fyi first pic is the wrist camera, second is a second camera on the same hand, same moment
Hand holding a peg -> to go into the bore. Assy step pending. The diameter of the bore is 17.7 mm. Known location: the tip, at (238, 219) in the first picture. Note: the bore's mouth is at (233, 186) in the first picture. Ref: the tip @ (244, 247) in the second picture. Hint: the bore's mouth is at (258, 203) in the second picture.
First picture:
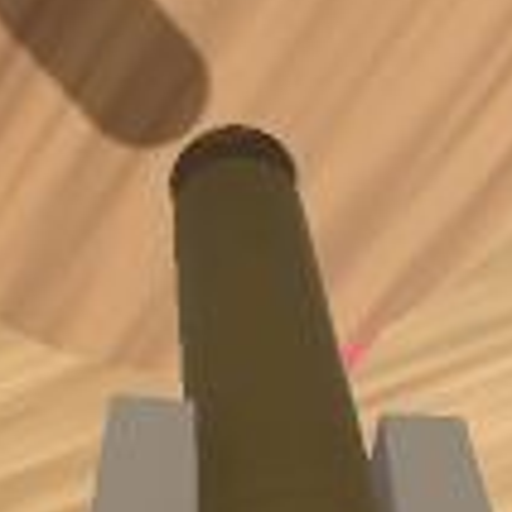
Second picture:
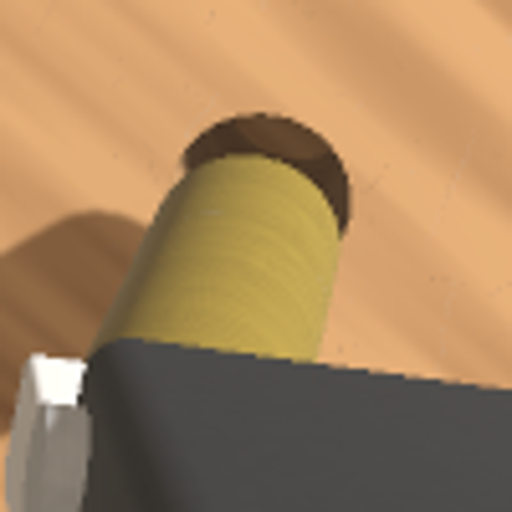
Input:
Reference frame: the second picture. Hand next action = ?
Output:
It's lined up and straight, so guide it straight in.
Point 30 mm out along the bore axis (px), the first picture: (247, 274)
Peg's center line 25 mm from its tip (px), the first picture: (251, 299)
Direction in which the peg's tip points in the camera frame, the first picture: [-0.03, -0.45, 0.90]
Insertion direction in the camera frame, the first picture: [-0.03, -0.45, 0.90]
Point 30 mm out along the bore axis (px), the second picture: (216, 321)
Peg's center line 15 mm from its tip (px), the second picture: (222, 309)
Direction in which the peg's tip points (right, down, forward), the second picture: [0.26, -0.48, 0.84]
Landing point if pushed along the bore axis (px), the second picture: (259, 203)
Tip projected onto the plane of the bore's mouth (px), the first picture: (233, 186)
